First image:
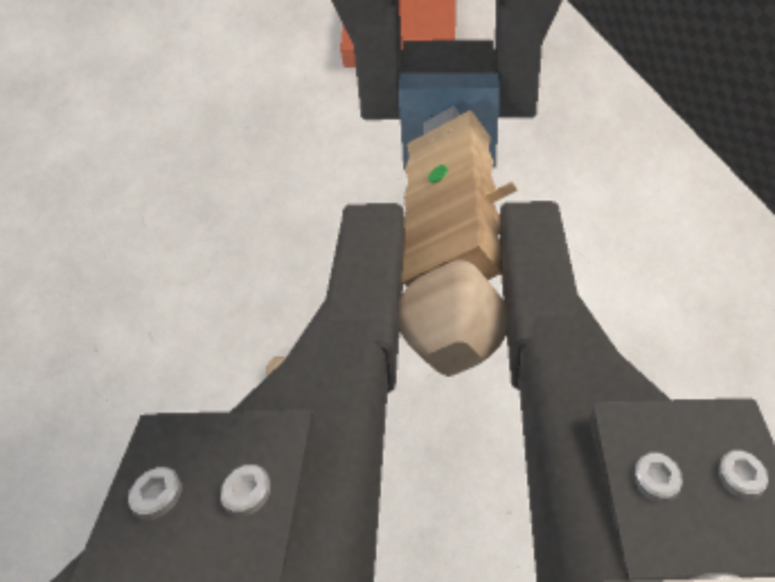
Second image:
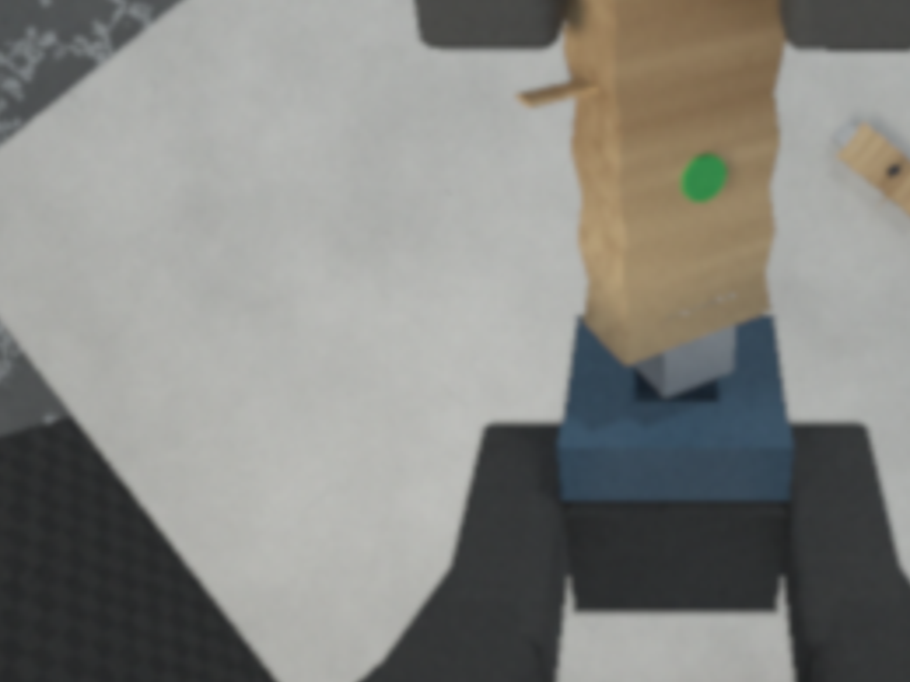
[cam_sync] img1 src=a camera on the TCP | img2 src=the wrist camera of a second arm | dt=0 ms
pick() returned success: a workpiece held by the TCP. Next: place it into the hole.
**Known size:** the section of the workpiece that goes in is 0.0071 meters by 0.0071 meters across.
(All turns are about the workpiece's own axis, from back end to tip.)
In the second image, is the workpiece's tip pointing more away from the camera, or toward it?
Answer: Away
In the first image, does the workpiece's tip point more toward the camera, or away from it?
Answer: Away
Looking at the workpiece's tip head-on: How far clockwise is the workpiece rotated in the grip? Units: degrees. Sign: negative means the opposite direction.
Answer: 32
